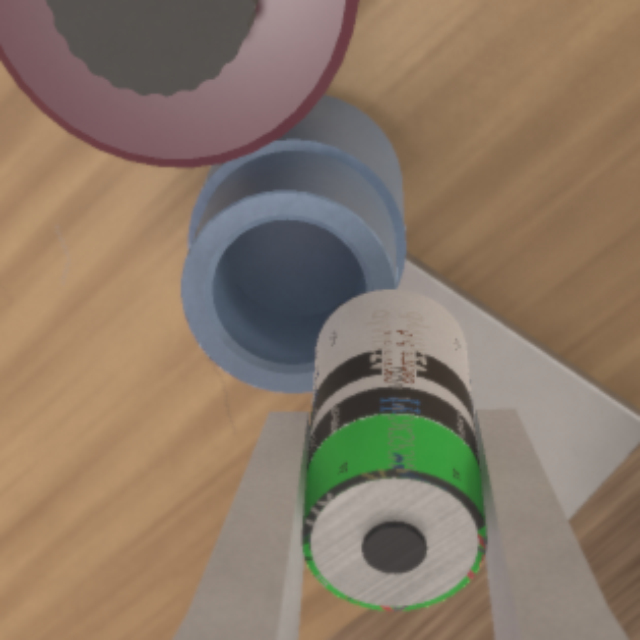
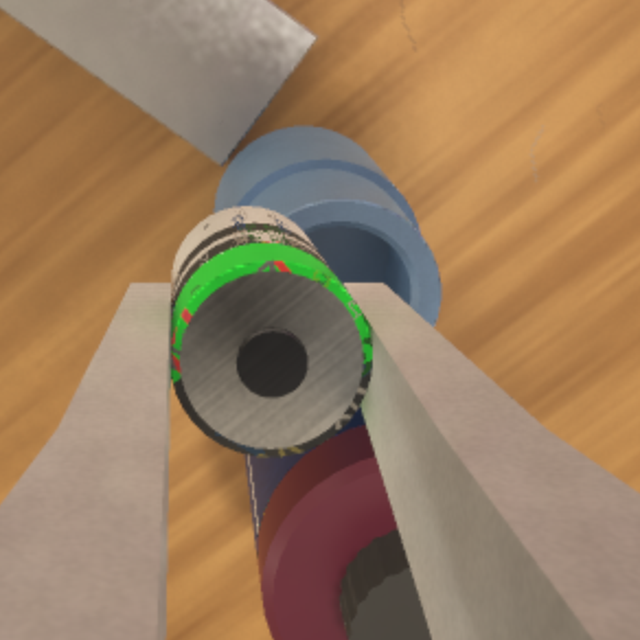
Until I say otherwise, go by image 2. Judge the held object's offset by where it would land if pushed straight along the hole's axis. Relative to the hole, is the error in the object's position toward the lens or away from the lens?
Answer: Toward the lens
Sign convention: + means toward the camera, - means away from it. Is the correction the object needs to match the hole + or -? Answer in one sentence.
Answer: The correction is -.
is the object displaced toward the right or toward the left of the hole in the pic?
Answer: toward the left
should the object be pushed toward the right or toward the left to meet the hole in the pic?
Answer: toward the right
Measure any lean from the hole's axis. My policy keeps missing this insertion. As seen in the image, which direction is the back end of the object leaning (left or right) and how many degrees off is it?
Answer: Right, 2 degrees
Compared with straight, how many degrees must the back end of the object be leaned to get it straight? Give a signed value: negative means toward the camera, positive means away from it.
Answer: +7°
